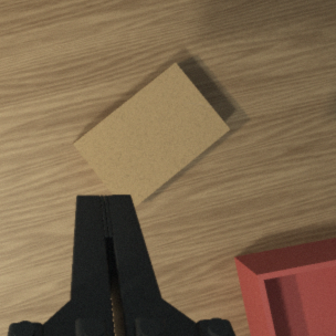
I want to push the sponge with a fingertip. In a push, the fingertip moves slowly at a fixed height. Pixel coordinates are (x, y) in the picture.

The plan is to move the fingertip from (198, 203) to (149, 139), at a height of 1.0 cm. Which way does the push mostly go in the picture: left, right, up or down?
up

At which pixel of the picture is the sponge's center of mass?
(148, 136)

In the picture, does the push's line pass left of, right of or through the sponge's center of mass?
Through it

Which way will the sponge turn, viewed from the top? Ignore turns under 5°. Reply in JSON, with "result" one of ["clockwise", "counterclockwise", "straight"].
{"result": "straight"}
